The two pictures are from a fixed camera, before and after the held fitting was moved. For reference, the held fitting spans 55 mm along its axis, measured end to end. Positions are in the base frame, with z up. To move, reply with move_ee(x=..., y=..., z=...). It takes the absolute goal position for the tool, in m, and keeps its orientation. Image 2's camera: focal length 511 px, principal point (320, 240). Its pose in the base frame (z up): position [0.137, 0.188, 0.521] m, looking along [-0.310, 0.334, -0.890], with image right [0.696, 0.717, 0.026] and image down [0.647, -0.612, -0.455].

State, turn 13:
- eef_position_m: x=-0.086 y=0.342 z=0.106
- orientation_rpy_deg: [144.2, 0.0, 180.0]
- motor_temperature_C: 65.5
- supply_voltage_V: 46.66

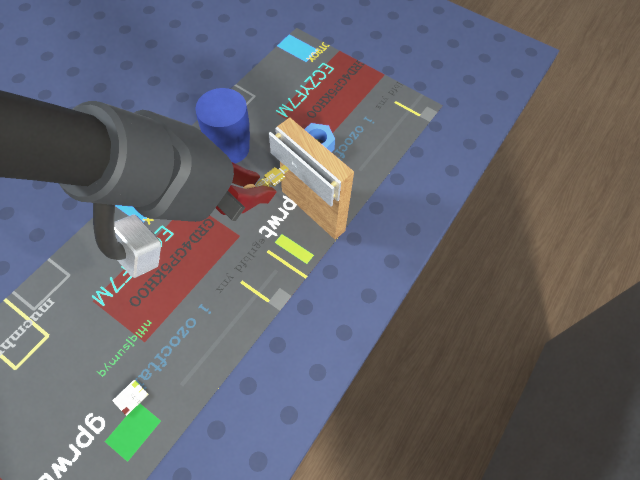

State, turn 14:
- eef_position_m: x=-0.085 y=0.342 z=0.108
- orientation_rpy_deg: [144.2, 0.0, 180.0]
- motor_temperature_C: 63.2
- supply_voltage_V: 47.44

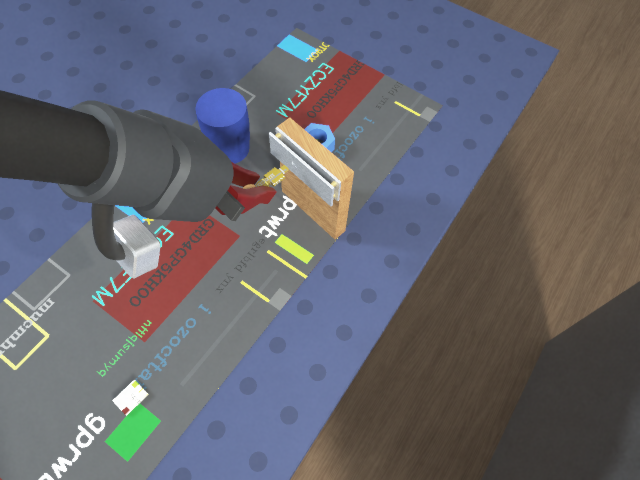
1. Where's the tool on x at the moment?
-0.085 m
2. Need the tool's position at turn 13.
x=-0.086 y=0.342 z=0.106
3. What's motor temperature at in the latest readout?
63.2 C
